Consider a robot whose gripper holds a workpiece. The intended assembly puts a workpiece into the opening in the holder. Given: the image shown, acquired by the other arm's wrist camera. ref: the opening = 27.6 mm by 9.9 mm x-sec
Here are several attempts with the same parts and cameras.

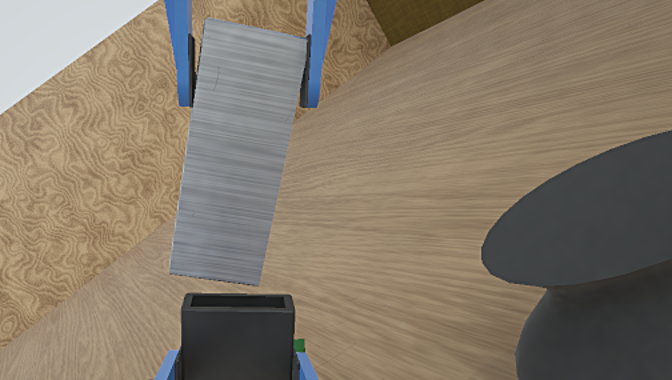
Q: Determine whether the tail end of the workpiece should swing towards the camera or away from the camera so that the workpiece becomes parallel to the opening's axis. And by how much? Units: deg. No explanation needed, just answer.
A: 0 deg

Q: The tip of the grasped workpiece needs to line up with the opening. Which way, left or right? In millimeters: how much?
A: 7.3 mm right

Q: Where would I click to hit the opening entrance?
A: [238, 301]

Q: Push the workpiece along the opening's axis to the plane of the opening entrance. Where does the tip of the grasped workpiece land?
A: [213, 304]

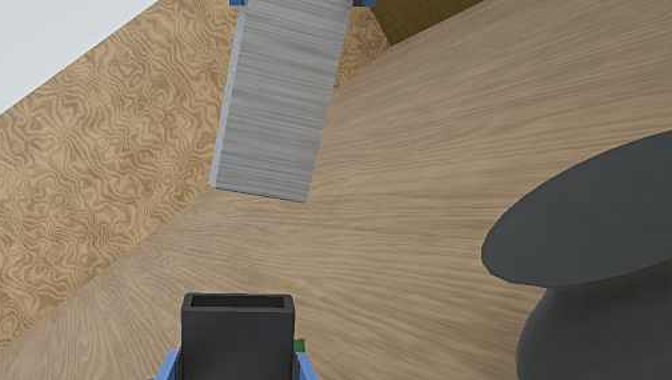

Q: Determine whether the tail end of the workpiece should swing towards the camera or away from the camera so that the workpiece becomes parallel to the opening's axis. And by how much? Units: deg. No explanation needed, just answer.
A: 3 deg towards

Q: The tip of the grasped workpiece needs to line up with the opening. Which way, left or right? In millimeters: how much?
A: 4.7 mm left

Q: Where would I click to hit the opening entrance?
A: [238, 301]

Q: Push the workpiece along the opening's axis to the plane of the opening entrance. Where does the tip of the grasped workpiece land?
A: [254, 305]

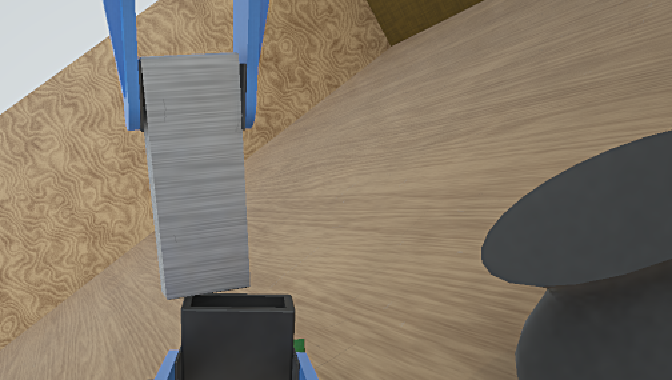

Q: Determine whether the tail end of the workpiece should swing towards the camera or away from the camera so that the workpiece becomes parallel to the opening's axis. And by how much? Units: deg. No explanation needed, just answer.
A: 0 deg

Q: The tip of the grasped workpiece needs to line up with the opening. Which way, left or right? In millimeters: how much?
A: 9.6 mm right

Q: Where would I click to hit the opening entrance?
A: [238, 301]

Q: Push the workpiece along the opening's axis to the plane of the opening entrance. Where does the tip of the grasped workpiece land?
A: [206, 296]

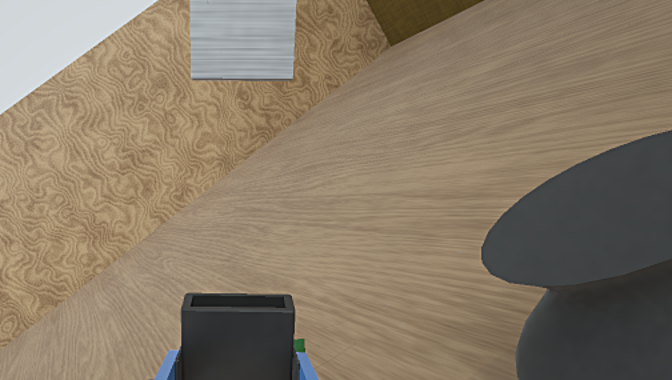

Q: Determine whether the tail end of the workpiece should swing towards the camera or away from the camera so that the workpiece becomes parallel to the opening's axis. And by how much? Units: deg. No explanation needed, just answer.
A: 0 deg

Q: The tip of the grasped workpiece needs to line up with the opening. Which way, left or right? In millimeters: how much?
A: 0.0 mm

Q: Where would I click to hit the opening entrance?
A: [238, 301]

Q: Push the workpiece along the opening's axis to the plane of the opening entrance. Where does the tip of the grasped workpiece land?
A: [238, 301]

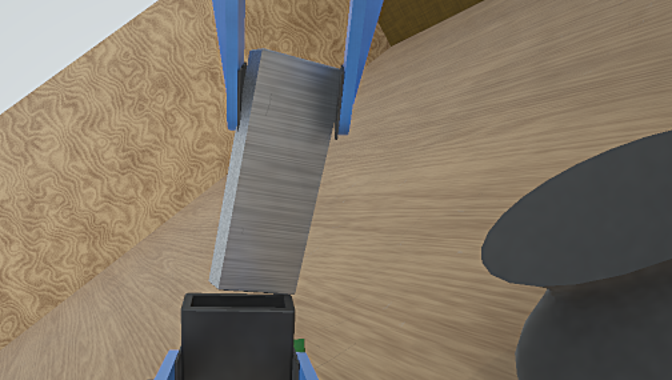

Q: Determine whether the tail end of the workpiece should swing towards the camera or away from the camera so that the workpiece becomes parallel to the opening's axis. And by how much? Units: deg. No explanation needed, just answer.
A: 4 deg towards

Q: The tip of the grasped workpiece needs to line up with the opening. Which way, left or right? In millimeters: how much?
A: 4.1 mm left

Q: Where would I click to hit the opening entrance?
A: [238, 301]

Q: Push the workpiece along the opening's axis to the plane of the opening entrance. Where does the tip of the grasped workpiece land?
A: [251, 296]

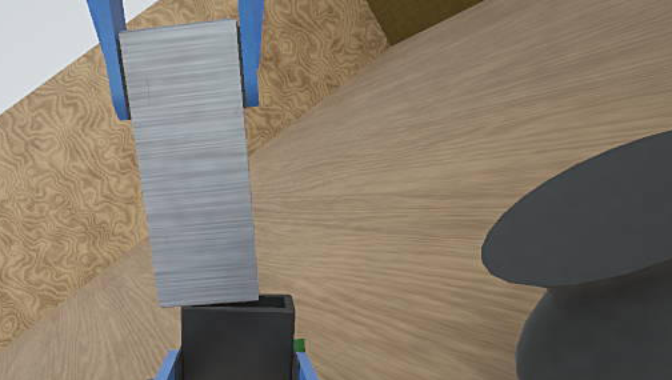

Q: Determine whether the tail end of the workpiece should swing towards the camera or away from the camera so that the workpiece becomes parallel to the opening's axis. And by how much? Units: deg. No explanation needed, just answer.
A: 1 deg towards

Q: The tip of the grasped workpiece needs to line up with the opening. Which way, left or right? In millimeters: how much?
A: 7.7 mm right

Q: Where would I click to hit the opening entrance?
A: [238, 301]

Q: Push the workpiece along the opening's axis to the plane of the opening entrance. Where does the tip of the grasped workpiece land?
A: [210, 324]

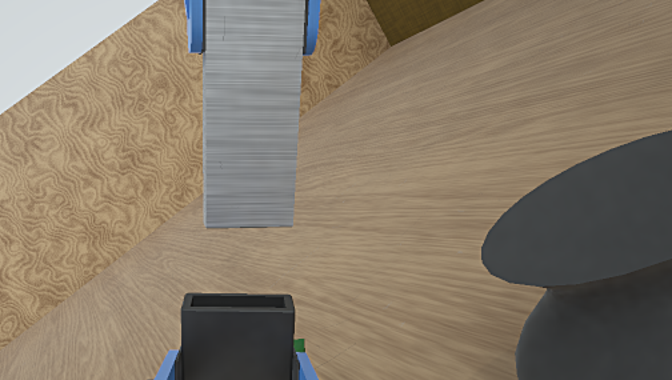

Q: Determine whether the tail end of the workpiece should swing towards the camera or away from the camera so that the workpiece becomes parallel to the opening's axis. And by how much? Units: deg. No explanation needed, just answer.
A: 0 deg

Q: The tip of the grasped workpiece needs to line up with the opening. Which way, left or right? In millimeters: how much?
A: 2.4 mm left

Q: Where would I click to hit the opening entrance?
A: [238, 301]

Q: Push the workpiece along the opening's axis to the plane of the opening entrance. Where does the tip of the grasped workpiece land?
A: [246, 292]

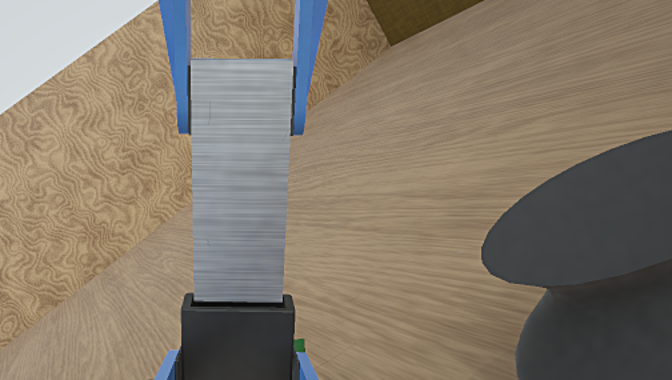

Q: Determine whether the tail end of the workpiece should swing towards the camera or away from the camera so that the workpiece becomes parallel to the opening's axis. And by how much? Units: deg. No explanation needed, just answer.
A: 0 deg

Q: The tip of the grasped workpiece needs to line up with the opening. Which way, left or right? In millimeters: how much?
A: 0.0 mm

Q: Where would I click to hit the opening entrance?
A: [238, 301]

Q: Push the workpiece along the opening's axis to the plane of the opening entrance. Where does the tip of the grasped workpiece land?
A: [238, 301]
